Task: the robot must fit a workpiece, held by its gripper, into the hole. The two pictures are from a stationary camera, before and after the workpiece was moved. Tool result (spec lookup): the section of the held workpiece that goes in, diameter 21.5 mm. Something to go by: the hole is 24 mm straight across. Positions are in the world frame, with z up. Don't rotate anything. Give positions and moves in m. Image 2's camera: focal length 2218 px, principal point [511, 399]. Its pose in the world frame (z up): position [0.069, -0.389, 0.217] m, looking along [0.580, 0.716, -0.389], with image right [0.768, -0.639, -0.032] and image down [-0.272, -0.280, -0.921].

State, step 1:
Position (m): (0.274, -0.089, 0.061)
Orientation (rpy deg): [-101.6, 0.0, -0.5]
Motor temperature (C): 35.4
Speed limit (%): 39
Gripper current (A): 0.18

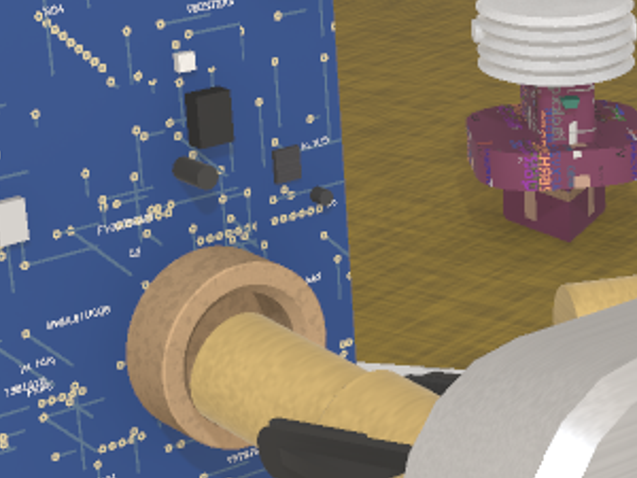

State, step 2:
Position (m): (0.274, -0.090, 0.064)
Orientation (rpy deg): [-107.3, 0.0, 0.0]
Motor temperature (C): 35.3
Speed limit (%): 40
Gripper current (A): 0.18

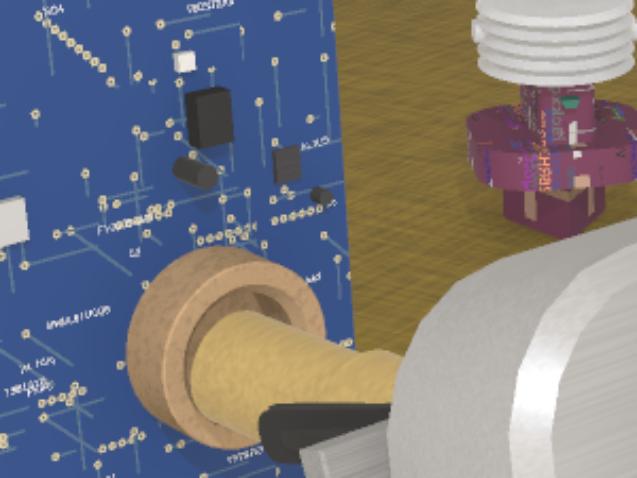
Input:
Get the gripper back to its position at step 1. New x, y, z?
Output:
(0.274, -0.089, 0.061)
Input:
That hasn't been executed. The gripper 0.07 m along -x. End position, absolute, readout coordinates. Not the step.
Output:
(0.204, -0.090, 0.064)
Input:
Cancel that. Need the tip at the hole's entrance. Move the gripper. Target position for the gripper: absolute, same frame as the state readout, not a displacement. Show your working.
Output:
Now at (0.274, -0.090, 0.064)
Move by (0.005, 0.004, -0.001)
x: 0.274 + 0.005 = 0.279
y: -0.090 + 0.004 = -0.086
z: 0.064 - 0.001 = 0.063
=> (0.279, -0.086, 0.063)
